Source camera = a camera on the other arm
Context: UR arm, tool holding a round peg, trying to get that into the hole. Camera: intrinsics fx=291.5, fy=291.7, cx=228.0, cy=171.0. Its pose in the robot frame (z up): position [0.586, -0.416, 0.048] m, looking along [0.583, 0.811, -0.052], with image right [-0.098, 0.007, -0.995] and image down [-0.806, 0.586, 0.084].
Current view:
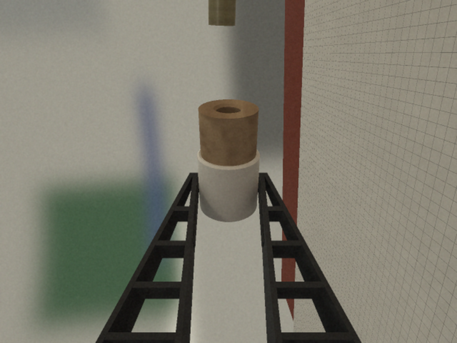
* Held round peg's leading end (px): (221, 25)
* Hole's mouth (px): (228, 108)
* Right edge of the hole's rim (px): (240, 108)
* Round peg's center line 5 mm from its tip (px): (222, 8)
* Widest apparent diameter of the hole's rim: 25 px
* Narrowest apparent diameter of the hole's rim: 8 px
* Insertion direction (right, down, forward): [0.00, 0.86, 0.50]
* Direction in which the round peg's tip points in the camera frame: [-0.03, 0.87, 0.49]
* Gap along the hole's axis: 28.4 mm
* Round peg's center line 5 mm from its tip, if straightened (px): (221, 8)
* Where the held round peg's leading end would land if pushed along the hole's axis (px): (222, 106)
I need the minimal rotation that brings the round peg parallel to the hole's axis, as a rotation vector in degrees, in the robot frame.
[-2, -1, -1]
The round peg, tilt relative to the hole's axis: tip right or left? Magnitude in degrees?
Left, 2°
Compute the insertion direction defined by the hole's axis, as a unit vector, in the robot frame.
[-0.40, 0.91, 0.05]
